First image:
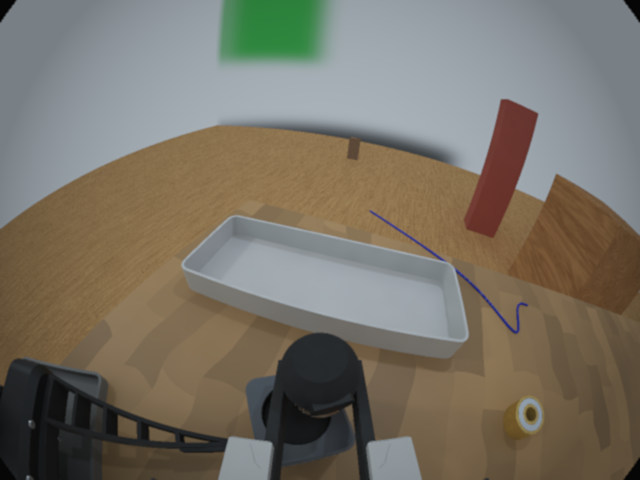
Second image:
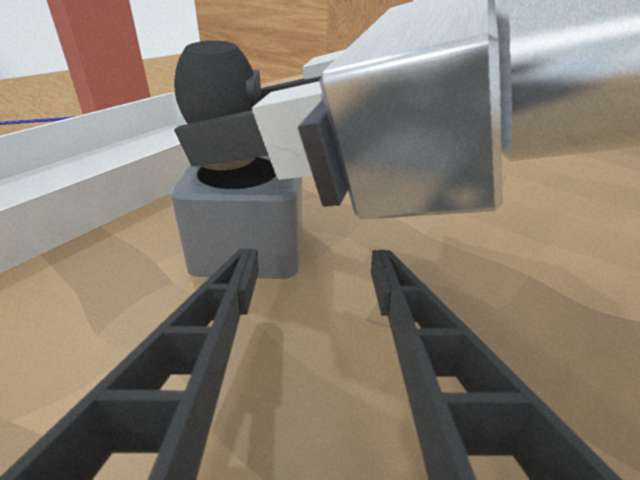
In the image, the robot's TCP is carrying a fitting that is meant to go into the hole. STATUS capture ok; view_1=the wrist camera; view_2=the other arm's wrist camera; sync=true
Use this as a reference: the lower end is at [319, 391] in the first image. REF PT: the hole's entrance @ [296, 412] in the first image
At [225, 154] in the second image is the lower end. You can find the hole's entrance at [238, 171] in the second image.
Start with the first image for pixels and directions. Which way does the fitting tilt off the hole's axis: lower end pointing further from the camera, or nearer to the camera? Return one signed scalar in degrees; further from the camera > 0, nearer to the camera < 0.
+3
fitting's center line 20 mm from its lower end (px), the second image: [219, 110]
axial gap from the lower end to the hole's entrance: 1.4 mm
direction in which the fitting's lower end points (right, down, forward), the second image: [-0.02, 0.77, 0.64]
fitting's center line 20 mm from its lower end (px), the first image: [319, 379]
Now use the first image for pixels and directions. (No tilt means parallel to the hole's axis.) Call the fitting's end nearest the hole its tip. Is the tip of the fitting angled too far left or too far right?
Too far right
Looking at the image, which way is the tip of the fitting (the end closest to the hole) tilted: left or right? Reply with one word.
right
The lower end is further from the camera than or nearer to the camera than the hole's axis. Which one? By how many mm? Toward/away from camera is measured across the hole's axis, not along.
further, 13.2 mm
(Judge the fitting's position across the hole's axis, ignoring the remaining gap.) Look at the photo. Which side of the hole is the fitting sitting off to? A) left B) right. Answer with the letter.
B
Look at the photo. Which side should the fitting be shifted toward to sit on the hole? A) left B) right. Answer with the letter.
A
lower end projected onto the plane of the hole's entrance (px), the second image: [226, 157]
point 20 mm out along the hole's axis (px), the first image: [296, 402]
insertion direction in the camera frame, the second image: [-0.01, 0.82, 0.57]
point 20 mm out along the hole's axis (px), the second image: [233, 123]
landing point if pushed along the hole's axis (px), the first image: [319, 392]
